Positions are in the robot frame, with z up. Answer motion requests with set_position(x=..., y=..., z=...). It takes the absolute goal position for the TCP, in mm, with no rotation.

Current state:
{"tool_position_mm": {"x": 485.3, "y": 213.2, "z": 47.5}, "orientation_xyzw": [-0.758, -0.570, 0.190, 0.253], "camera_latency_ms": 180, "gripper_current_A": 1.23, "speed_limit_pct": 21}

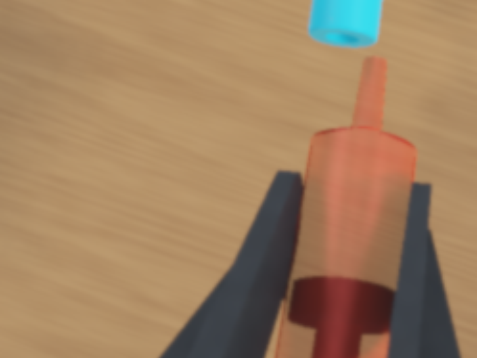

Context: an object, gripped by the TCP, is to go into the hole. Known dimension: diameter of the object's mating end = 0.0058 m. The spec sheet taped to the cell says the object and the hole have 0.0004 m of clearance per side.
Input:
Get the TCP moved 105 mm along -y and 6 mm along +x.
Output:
set_position(x=491.3, y=108.2, z=47.5)
